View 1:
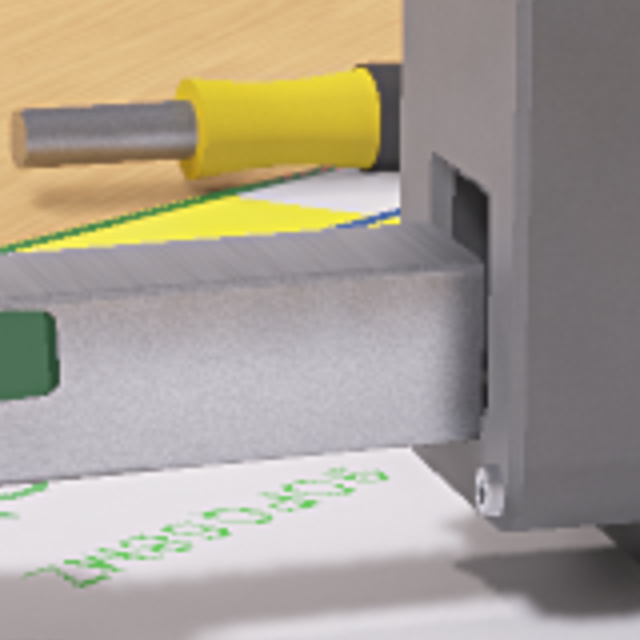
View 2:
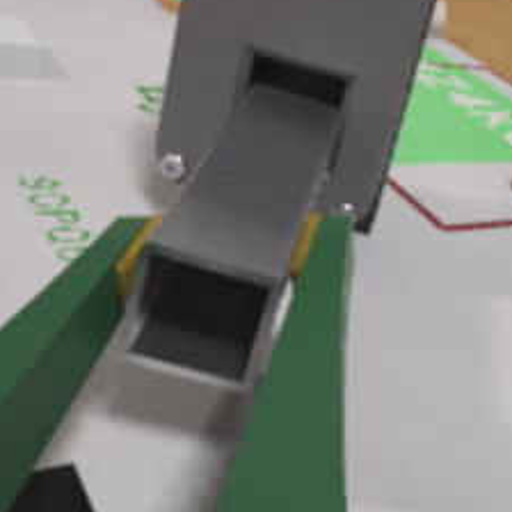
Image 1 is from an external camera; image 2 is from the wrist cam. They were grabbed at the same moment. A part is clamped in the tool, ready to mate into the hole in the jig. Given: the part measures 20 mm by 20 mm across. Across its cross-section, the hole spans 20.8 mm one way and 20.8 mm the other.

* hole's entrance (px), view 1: (458, 282)
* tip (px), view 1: (452, 329)
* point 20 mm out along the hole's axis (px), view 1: (273, 292)
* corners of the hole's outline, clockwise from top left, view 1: (435, 170), (485, 205), (482, 396), (432, 355)
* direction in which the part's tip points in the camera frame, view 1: [0.86, -0.03, 0.51]
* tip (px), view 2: (287, 137)
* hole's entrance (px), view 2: (288, 113)
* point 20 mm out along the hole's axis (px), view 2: (263, 145)
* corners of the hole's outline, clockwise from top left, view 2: (250, 54), (346, 82), (324, 170), (232, 143)
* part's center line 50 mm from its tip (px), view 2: (234, 246)
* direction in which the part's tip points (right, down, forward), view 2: [0.00, -0.37, 0.93]
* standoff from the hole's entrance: 0.9 mm
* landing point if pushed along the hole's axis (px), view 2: (288, 136)
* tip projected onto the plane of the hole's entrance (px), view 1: (460, 329)
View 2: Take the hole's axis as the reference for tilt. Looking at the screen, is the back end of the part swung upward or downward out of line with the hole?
downward
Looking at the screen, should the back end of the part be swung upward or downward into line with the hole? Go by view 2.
upward
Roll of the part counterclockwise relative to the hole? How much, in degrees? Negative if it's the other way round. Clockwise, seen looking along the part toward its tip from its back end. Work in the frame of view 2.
-3
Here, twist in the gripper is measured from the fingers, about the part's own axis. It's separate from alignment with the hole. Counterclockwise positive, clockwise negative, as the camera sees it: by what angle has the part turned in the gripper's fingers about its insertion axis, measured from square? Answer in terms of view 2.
-19°
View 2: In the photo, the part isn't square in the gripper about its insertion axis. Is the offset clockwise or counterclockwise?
Clockwise
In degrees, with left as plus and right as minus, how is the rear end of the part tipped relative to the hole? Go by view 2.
-3°
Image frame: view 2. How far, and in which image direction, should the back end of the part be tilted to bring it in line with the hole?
3° to the left
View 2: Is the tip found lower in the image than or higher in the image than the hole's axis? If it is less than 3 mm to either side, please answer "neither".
lower
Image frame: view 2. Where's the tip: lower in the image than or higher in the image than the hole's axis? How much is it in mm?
lower, 5.1 mm
